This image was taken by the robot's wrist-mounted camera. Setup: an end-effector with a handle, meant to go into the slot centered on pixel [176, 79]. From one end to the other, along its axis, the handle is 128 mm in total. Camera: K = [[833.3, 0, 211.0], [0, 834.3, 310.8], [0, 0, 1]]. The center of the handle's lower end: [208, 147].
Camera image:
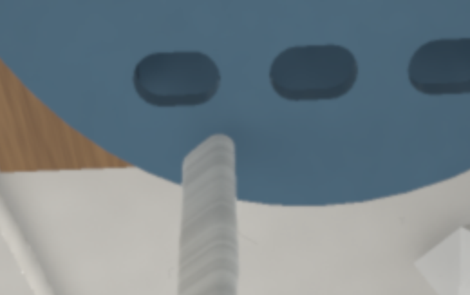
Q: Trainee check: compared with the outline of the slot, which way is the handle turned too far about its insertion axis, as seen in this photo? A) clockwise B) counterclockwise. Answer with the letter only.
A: B

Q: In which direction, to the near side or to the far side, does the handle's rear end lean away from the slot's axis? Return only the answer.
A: Far side

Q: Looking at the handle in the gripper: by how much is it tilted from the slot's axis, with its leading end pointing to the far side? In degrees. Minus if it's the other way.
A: -3

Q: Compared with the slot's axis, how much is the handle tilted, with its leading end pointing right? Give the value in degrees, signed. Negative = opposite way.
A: -2

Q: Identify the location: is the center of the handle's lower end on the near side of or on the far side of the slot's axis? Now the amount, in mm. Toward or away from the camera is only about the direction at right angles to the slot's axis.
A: Far side, 15.0 mm

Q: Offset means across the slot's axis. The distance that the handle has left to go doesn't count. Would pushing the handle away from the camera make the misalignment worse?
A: Yes

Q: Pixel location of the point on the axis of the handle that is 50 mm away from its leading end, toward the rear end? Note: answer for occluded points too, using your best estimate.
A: [207, 277]

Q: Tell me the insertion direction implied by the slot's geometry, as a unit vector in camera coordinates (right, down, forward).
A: [0.02, -0.60, 0.80]

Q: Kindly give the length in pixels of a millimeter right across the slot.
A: 4.4

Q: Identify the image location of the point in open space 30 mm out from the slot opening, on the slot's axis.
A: [168, 135]

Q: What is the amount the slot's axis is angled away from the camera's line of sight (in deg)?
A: 21°

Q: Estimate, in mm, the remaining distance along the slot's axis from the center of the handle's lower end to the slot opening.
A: 2.3 mm

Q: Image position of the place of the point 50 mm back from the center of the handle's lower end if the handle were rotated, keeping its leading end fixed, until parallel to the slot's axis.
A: [202, 264]

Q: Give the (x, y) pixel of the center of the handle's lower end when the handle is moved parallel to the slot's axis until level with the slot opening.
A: [208, 143]
